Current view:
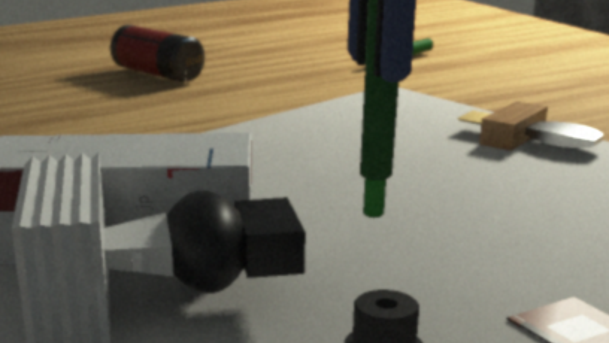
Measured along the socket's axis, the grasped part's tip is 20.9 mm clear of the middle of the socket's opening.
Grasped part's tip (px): (373, 213)
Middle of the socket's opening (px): (386, 303)
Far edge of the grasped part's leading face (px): (373, 207)
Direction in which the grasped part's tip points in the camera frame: [0.07, 0.83, 0.55]
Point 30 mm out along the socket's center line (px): (394, 191)
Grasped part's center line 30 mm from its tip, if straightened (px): (380, 94)
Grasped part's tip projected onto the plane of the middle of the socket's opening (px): (369, 287)

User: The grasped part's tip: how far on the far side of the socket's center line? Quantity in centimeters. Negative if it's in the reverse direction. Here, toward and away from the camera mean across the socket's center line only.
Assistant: 0.8

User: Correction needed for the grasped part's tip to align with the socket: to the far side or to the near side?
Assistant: Near side

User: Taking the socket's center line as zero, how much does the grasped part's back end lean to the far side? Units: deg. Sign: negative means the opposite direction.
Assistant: -6.9

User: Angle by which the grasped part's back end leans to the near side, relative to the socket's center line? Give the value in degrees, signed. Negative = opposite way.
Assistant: 6.9

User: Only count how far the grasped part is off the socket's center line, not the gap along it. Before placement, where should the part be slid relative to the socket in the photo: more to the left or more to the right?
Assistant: It should be slid more to the right.

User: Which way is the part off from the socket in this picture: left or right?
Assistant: left
